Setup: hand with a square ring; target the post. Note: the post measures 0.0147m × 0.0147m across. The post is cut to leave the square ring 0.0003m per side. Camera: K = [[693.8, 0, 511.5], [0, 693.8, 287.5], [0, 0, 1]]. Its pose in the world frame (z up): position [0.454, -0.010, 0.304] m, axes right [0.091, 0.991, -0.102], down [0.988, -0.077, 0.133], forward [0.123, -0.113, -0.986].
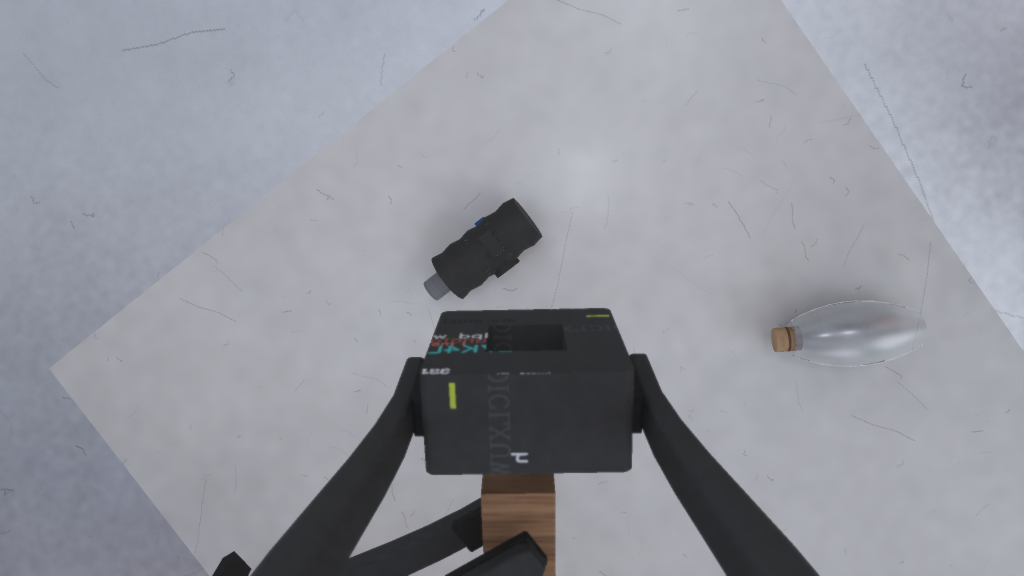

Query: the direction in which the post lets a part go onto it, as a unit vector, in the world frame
[0.98, -0.09, -0.19]

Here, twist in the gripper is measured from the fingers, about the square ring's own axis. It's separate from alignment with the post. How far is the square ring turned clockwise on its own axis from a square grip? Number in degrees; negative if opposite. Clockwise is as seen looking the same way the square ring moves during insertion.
0.0

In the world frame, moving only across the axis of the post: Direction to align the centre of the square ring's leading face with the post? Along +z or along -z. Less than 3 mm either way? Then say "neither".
neither

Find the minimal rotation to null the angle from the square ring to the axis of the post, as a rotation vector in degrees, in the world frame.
[0, 3, 0]

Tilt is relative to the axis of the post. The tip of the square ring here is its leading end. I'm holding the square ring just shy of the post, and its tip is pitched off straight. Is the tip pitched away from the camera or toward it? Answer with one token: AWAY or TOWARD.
TOWARD

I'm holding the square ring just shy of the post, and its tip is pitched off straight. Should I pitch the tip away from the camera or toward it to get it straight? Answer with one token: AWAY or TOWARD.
AWAY

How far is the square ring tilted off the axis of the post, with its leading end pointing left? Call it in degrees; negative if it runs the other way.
-0.1

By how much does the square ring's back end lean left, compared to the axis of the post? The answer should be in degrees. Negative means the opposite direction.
0.1

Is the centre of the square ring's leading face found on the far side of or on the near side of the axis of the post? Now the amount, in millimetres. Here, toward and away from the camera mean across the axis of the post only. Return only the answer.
far side, 2 mm

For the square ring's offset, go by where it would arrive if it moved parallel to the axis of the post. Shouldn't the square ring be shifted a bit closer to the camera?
Yes

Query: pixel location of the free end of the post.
(518, 472)

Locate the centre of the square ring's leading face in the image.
(527, 426)

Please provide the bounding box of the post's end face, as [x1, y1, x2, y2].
[480, 452, 555, 494]

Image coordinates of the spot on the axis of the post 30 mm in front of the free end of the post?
(515, 338)

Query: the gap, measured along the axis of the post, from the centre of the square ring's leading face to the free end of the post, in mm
10 mm

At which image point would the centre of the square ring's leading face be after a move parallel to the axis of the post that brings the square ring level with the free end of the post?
(528, 467)

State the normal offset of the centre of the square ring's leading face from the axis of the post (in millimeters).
3 mm
